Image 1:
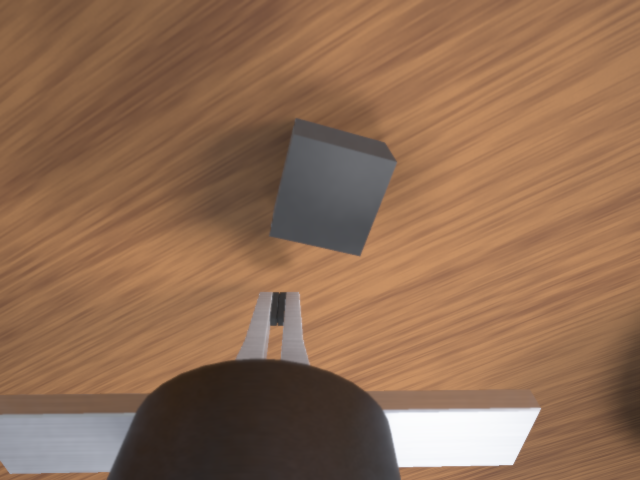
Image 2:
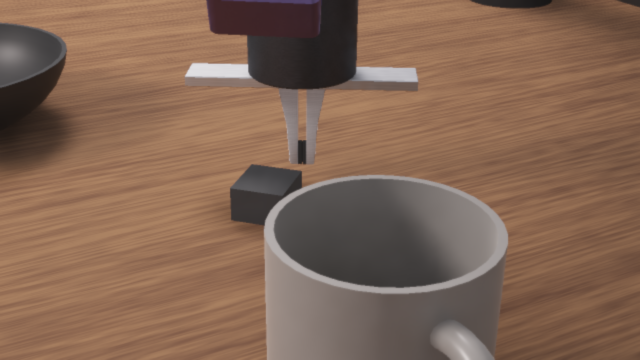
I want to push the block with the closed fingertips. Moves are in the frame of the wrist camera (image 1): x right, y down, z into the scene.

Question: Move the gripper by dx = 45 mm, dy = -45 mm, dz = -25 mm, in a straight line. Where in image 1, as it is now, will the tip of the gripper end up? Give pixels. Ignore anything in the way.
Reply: [420, 159]

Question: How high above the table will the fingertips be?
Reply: 10 mm

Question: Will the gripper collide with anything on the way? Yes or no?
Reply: Yes

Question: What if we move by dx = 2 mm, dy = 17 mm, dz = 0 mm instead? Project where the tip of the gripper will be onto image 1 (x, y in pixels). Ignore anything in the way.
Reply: [286, 341]

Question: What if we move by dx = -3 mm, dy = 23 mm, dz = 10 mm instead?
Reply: [274, 351]
